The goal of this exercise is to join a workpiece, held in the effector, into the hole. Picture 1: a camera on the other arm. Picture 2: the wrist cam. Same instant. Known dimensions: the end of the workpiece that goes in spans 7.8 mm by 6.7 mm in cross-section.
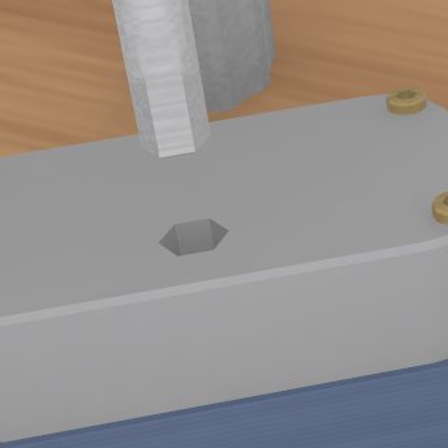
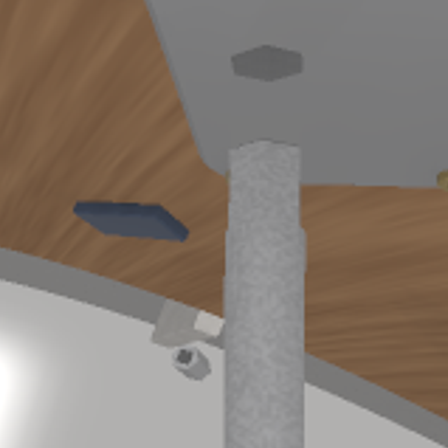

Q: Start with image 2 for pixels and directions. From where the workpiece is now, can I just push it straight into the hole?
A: Yes. It's lined up and straight, so guide it straight in.

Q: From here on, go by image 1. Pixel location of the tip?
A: [176, 144]

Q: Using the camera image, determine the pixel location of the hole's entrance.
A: [193, 236]

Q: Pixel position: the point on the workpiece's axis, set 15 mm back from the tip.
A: [153, 20]

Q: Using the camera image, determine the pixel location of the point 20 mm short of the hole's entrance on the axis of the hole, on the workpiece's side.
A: [165, 81]

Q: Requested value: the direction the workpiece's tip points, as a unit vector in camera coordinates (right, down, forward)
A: [0.11, 0.88, 0.46]

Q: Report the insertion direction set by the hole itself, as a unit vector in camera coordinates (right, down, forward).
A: [0.11, 0.88, 0.46]

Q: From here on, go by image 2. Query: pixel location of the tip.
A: [265, 152]

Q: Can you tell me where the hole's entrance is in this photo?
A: [267, 63]

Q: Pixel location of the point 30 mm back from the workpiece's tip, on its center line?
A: [264, 415]

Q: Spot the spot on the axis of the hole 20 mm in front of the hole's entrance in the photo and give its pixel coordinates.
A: [265, 215]

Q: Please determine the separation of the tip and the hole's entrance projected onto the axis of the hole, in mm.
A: 12.2 mm

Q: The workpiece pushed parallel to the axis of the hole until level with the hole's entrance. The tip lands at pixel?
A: [267, 63]

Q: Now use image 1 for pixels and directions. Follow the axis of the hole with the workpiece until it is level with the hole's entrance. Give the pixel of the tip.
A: [193, 236]

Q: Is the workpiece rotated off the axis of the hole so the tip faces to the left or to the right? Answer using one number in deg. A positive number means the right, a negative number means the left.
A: 0.0
